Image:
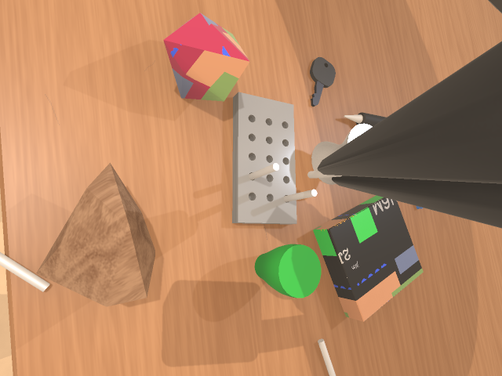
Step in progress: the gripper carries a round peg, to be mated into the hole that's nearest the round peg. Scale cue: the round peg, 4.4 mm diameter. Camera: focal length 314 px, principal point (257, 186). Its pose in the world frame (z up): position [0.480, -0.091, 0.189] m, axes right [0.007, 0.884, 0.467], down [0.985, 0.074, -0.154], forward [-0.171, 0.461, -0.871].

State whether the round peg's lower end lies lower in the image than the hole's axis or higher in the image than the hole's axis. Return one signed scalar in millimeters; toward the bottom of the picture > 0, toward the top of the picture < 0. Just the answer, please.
+1.6
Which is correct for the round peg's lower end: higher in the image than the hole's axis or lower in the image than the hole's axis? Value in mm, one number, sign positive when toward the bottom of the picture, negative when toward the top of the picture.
+1.6
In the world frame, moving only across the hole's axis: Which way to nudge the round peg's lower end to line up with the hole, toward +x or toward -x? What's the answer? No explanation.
-x
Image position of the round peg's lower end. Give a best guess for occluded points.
(310, 174)
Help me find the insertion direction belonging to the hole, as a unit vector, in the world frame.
[0.00, 0.00, -1.00]
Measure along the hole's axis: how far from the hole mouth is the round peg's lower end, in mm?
29.2 mm
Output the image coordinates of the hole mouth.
(286, 179)
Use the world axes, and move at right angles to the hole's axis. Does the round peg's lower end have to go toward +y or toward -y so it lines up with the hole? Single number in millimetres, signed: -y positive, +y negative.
-1.3
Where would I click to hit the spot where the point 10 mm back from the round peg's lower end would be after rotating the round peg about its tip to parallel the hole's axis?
(321, 171)
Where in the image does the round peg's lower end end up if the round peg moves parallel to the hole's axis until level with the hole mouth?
(284, 182)
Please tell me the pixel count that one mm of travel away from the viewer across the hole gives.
1.2
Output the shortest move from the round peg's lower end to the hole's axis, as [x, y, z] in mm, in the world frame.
[-2.1, 1.3, 0.0]
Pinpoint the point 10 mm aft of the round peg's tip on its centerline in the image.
(317, 174)
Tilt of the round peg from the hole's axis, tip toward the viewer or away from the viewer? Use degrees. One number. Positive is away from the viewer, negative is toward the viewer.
+18
